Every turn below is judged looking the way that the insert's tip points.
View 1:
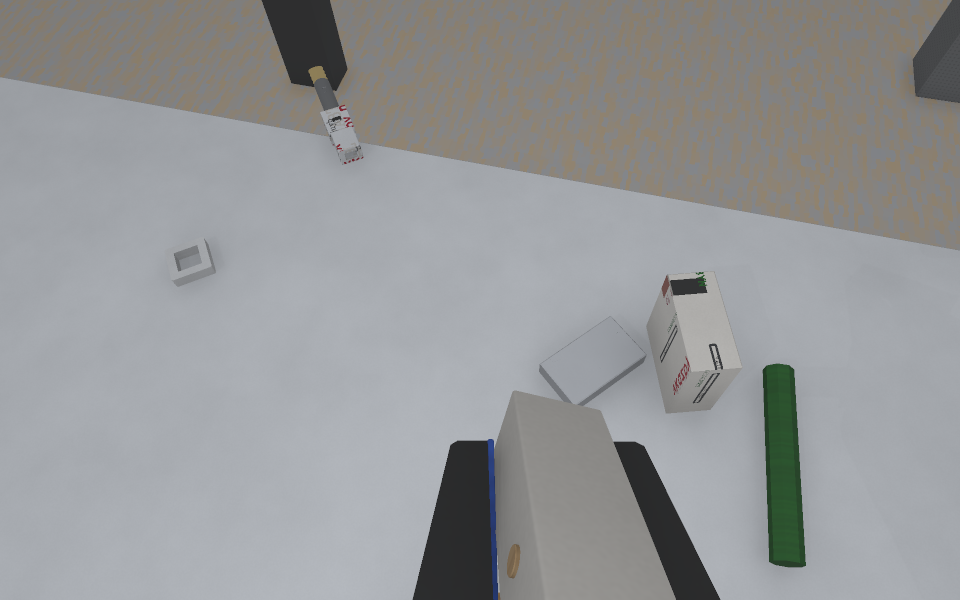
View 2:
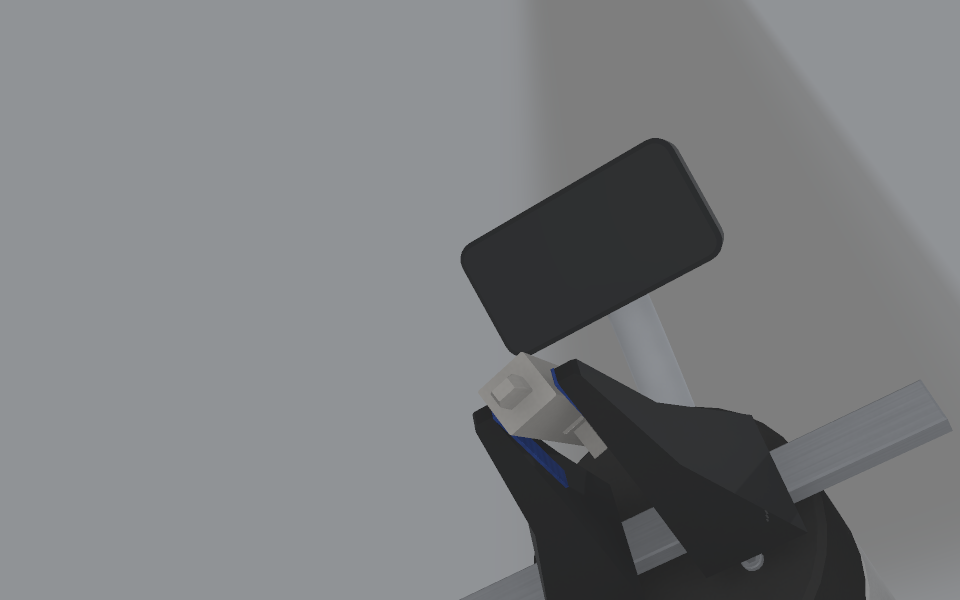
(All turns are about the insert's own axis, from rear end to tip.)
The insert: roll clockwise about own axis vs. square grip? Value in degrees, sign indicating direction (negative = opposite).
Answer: 14
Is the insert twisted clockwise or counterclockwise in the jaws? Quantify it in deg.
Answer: 14° clockwise
